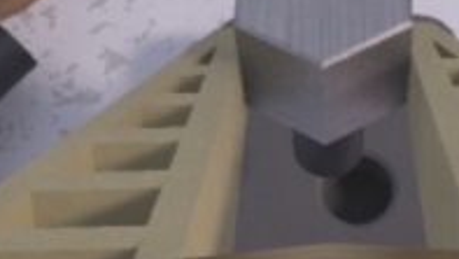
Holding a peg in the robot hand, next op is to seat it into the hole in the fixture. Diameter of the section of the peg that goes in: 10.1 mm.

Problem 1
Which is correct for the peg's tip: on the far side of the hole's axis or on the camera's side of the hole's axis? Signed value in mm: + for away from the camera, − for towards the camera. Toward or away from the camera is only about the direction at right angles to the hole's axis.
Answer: 1.3

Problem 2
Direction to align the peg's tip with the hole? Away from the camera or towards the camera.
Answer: Towards

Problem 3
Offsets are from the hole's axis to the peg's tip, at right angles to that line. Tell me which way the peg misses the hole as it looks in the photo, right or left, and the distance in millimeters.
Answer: Left, 3.3 millimeters

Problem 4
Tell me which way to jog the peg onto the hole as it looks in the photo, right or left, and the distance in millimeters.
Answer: Right, 3.3 millimeters

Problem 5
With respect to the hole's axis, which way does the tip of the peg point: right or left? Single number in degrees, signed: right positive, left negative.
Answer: -5

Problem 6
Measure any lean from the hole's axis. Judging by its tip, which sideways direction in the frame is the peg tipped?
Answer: Left

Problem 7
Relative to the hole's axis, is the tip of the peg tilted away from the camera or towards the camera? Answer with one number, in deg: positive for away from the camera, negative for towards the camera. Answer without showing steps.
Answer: -11

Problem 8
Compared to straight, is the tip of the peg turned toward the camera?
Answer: Yes
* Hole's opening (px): (356,188)
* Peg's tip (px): (327,146)
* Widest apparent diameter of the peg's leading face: 70 px
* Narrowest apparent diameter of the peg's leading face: 61 px
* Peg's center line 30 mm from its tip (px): (324,24)
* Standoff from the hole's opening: 19.1 mm
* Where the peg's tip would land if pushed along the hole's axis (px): (335,183)
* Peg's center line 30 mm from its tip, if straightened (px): (312,69)
